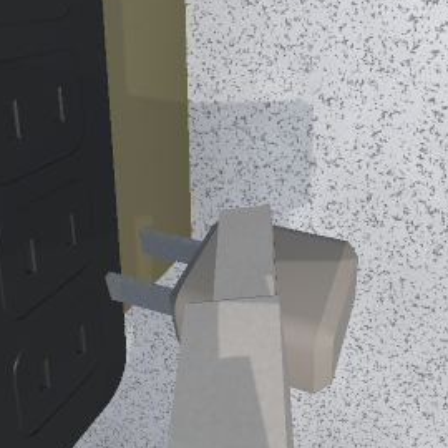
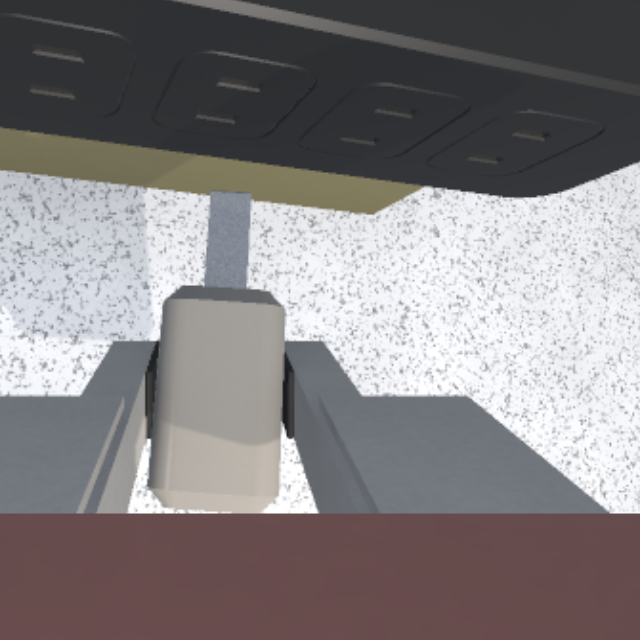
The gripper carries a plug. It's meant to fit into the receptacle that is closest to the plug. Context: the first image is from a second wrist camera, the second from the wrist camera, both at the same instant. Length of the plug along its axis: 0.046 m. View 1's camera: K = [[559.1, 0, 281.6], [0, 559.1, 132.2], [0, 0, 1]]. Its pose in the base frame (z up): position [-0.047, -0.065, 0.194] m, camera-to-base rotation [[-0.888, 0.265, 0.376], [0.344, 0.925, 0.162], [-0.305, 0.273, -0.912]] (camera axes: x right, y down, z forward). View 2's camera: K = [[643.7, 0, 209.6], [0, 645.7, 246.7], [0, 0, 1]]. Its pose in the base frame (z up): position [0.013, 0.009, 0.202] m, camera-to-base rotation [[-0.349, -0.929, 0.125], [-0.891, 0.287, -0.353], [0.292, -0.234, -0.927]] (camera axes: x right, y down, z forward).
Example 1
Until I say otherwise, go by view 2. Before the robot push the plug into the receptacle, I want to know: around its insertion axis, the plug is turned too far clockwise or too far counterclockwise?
Too far counterclockwise
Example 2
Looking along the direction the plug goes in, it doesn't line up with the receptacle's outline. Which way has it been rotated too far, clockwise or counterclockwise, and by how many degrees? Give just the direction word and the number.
counterclockwise 17.0
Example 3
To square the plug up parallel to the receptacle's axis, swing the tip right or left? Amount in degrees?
2.6° left
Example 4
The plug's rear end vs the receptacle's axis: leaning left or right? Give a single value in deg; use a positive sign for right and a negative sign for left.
-2.6
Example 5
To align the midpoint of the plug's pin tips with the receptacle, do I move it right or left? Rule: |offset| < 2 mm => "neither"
neither
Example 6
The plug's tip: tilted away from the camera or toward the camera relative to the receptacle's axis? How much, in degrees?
1.0° away
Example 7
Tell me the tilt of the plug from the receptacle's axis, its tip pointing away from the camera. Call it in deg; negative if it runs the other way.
1.0
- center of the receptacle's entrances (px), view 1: (50, 244)
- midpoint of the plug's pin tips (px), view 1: (126, 261)
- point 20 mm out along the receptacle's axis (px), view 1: (132, 261)
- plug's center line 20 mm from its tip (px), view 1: (216, 284)
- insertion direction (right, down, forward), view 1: [-0.95, -0.11, 0.28]
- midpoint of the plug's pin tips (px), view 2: (229, 205)
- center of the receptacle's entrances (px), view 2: (229, 101)
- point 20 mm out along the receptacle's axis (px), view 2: (227, 212)
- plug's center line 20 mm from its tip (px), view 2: (222, 327)
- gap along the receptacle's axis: 1.9 cm
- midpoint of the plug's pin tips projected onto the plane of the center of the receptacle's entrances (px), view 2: (231, 99)
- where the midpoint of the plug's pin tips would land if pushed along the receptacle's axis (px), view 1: (48, 245)
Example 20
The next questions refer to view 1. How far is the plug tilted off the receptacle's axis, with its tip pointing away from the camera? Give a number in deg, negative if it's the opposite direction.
-1.5
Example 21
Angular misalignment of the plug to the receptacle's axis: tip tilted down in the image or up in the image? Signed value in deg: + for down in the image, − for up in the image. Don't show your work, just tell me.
-2.4
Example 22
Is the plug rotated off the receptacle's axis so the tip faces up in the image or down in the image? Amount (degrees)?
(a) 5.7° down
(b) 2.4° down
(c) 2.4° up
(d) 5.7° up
c
